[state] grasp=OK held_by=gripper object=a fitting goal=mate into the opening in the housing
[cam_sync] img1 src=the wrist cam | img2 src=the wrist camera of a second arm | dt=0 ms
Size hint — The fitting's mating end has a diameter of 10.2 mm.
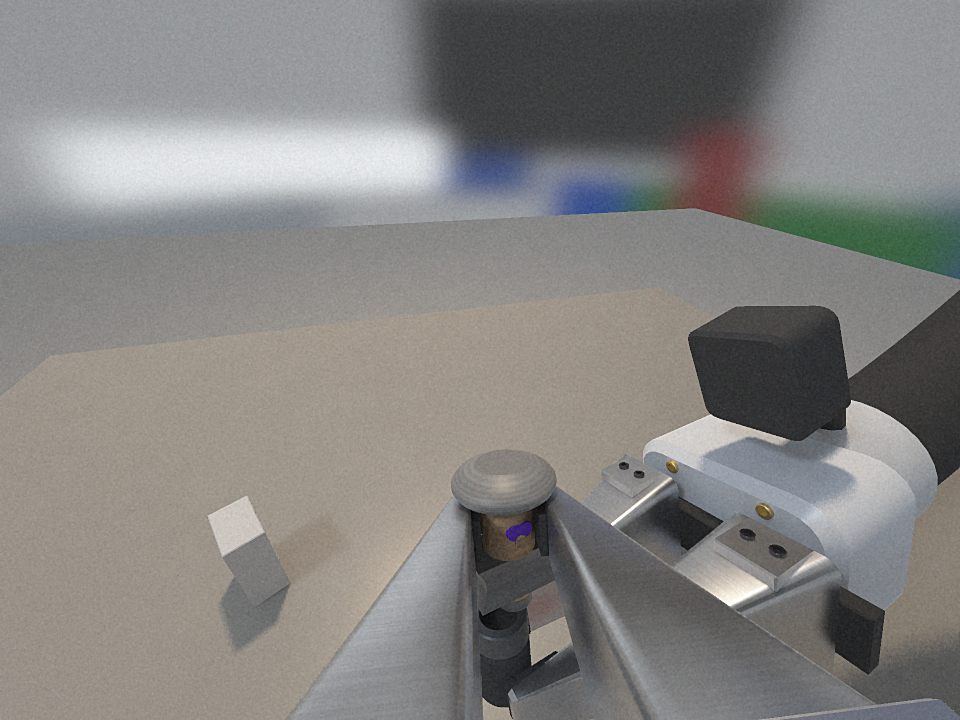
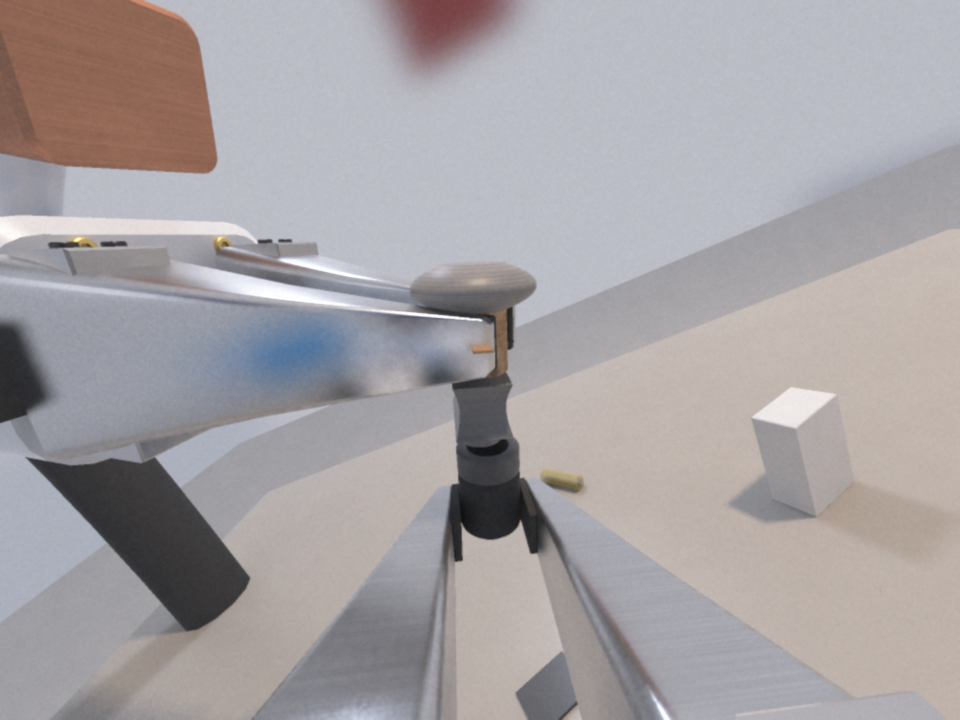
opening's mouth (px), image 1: (498, 612)
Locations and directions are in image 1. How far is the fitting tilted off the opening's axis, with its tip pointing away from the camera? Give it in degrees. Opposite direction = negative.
0
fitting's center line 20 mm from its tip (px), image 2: (476, 356)
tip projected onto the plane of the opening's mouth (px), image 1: (514, 611)
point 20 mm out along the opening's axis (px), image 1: (492, 549)
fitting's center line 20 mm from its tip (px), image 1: (507, 532)
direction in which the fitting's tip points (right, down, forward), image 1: [0.09, 0.97, 0.21]
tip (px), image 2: (480, 436)
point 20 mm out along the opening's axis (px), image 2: (484, 370)
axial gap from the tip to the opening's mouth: 4.8 mm
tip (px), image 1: (513, 596)
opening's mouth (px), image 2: (487, 444)
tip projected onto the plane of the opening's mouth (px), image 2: (481, 454)
